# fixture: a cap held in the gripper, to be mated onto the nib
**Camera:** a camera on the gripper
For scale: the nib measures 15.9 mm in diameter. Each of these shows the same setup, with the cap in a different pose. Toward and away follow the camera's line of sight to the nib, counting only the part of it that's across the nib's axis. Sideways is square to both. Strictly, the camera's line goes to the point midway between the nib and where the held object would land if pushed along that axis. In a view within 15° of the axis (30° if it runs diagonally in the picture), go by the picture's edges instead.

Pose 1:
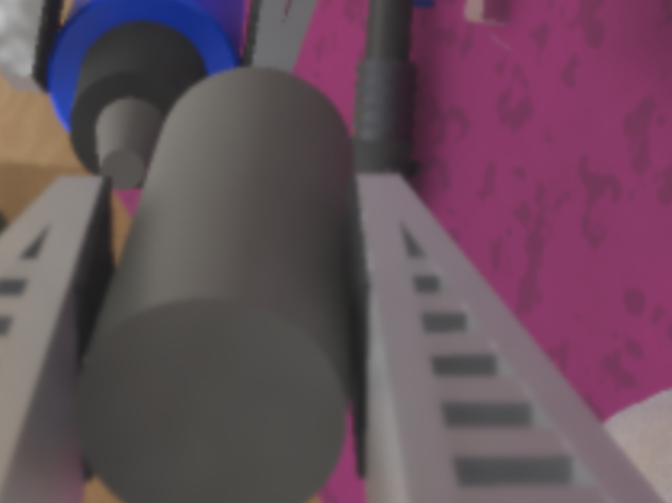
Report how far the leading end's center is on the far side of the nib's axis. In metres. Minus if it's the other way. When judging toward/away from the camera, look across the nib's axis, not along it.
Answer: -0.0048
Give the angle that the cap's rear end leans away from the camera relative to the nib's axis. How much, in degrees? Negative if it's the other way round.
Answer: 1
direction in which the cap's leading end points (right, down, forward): [0.03, -0.32, 0.95]
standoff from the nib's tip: 0.0032 m

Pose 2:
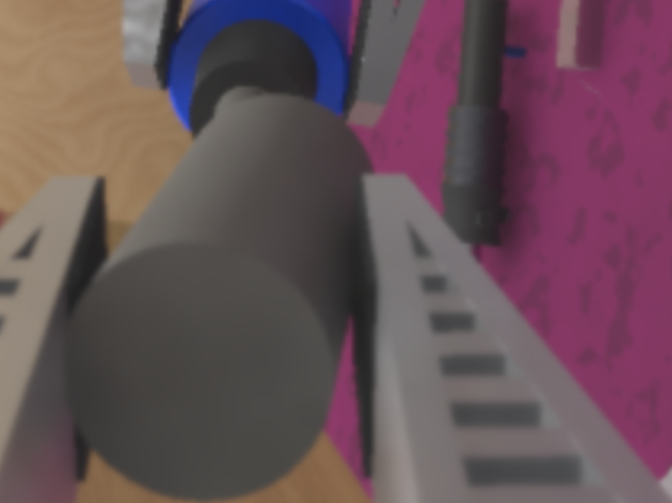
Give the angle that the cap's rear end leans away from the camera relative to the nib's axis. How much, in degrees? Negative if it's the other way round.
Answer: -4
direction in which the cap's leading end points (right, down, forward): [0.10, -0.18, 0.98]
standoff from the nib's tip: 0.0118 m

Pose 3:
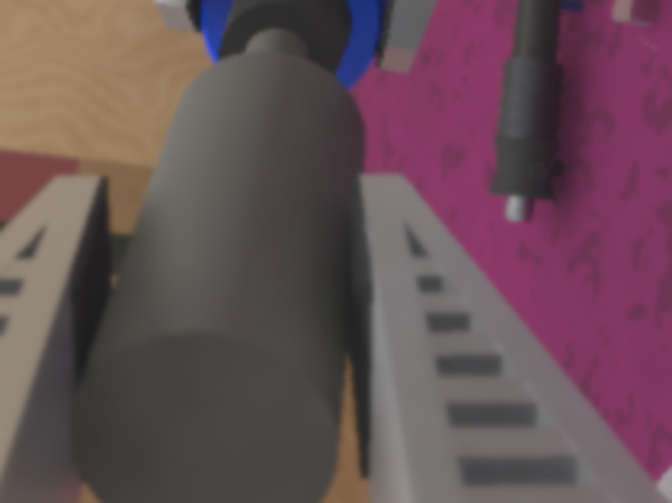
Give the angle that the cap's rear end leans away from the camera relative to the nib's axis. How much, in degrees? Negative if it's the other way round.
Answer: 7
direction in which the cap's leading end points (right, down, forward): [0.07, -0.41, 0.91]
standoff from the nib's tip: 0.0137 m

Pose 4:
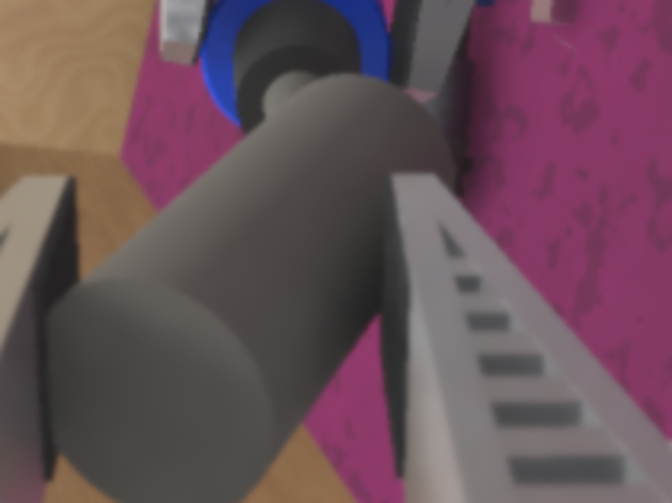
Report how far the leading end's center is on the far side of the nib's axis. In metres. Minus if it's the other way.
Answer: 0.0012
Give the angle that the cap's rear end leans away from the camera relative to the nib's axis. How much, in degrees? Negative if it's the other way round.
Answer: -2
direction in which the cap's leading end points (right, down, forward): [0.35, -0.29, 0.89]
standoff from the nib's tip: 0.0052 m

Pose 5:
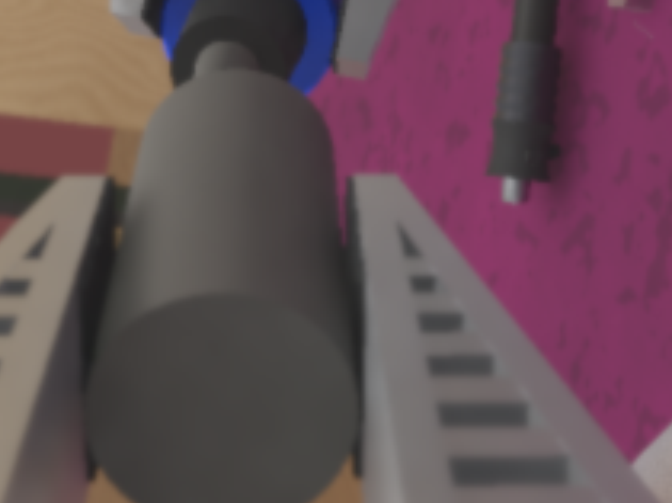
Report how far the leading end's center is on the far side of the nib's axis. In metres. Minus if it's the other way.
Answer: -0.0026
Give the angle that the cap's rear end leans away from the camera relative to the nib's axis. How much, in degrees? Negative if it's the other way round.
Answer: -3
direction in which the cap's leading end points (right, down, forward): [-0.03, -0.31, 0.95]
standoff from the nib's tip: 0.0163 m

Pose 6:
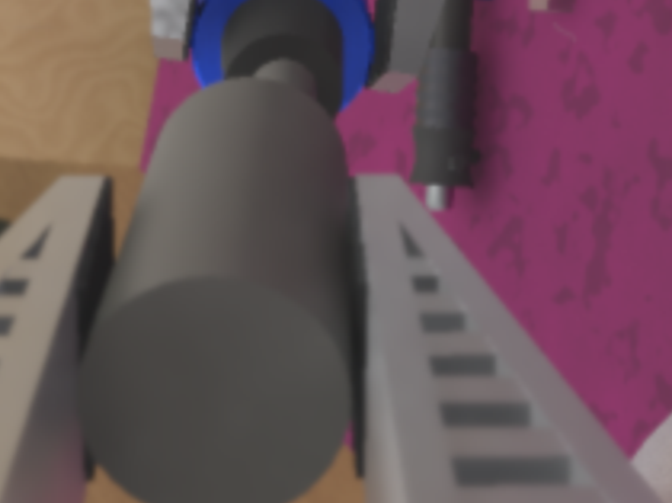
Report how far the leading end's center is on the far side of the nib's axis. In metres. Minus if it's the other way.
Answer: 0.0007
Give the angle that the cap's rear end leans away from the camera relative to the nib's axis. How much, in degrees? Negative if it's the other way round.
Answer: -2
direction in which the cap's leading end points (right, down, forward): [0.01, -0.27, 0.96]
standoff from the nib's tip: 0.0106 m

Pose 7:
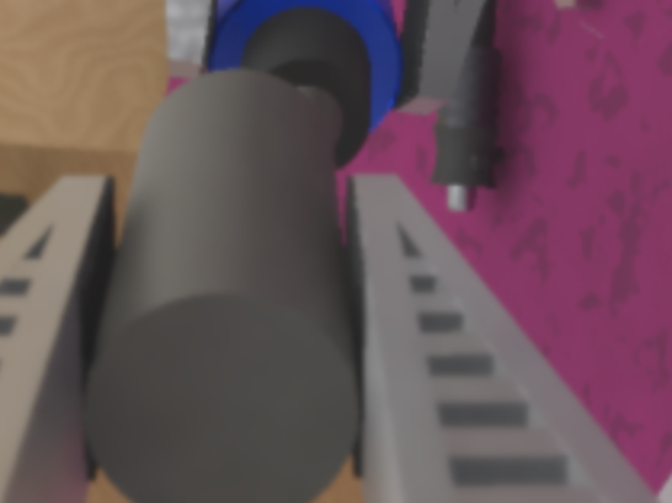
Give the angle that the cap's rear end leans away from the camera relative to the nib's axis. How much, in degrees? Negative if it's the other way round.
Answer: -1
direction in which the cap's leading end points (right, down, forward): [-0.03, -0.31, 0.95]
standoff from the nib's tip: 0.0003 m

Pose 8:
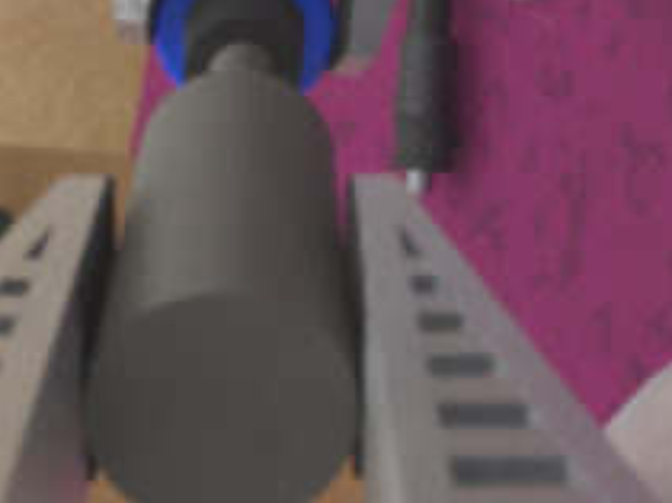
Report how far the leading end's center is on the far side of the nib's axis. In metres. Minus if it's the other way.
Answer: 0.0000
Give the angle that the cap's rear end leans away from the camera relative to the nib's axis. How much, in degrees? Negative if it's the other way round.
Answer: 0
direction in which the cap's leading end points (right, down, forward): [-0.03, -0.31, 0.95]
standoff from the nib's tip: 0.0151 m
